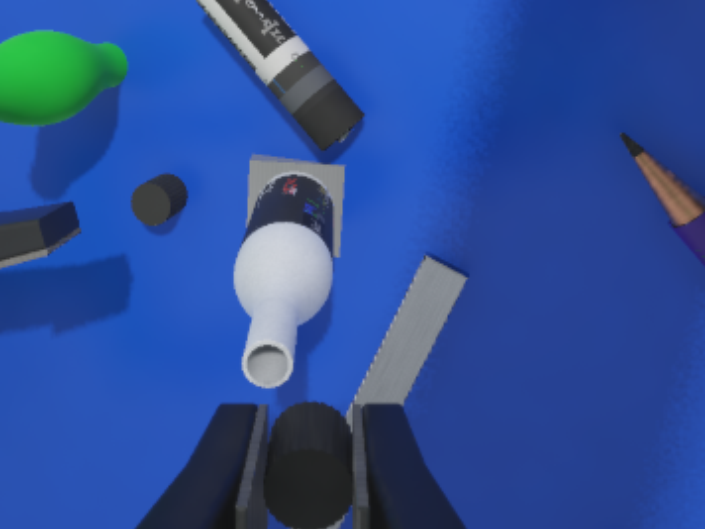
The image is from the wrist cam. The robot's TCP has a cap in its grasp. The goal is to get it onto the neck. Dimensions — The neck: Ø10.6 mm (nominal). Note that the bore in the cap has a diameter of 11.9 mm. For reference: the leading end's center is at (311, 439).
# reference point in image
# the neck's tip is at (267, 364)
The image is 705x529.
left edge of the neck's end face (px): (242, 361)
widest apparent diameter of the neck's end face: 51 px
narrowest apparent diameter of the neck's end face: 48 px
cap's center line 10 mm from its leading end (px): (309, 477)
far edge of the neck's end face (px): (264, 388)
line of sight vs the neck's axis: 31 deg
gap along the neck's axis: 14.2 mm
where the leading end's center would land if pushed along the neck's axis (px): (313, 393)
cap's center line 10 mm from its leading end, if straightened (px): (309, 477)

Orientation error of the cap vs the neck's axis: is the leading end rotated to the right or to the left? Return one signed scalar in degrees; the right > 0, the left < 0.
0

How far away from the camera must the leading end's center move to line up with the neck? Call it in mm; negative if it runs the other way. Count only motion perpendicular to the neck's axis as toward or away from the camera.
-5.3

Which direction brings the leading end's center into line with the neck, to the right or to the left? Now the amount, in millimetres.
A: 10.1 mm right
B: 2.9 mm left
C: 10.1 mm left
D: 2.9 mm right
C

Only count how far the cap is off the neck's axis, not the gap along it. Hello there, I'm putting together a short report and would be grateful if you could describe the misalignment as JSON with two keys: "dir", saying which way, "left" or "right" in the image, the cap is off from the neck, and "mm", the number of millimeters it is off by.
{"dir": "right", "mm": 10.1}
